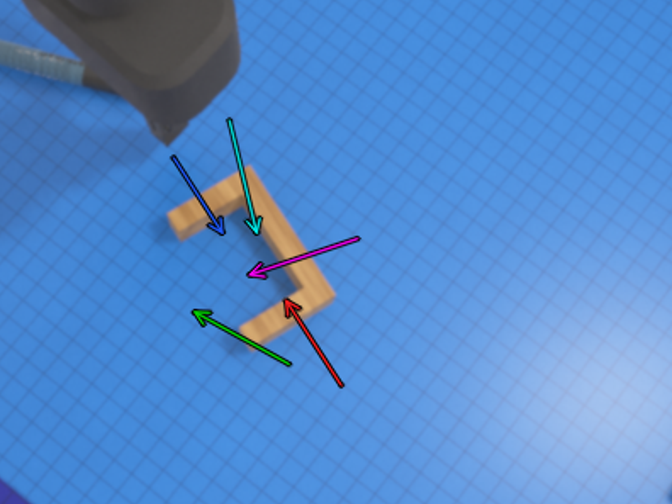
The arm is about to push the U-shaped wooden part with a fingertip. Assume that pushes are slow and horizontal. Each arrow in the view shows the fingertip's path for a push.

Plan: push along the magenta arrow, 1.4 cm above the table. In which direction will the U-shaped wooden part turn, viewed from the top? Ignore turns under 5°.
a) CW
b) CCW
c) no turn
a
